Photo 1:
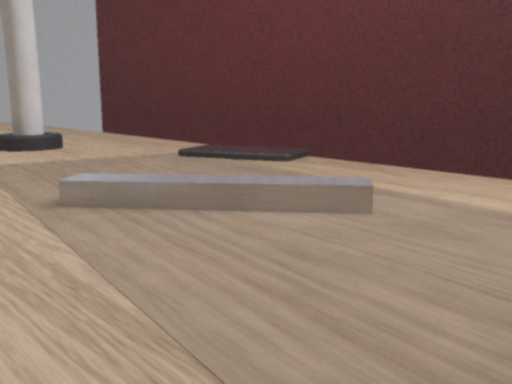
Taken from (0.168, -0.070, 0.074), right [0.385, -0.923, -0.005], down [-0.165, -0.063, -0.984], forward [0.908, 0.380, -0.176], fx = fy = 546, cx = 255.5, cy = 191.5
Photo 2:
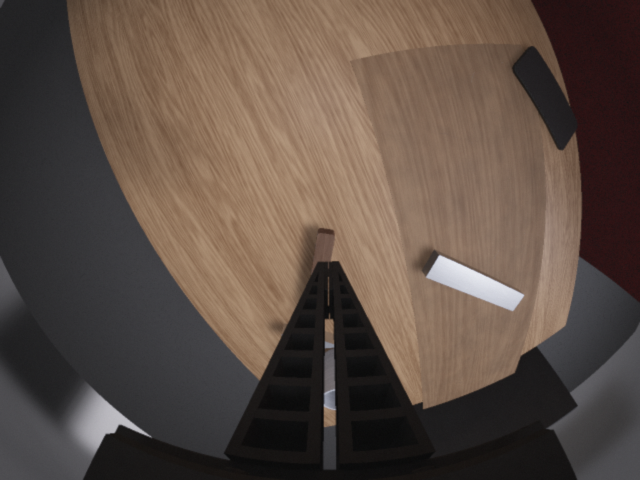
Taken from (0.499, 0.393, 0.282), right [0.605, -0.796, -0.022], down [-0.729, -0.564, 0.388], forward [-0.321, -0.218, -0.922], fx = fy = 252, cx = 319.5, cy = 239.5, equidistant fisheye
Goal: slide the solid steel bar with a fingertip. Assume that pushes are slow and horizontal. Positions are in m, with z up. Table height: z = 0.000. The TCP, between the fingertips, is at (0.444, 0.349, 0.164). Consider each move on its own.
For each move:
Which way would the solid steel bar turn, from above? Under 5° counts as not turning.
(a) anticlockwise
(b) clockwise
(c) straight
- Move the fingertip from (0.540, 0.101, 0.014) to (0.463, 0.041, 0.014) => b
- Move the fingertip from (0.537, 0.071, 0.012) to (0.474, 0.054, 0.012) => b
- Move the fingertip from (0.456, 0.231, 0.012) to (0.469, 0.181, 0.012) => c
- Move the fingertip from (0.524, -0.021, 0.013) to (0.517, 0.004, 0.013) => c
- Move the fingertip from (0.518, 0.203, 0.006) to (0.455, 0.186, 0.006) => a
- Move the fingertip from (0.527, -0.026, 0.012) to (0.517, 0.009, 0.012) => c
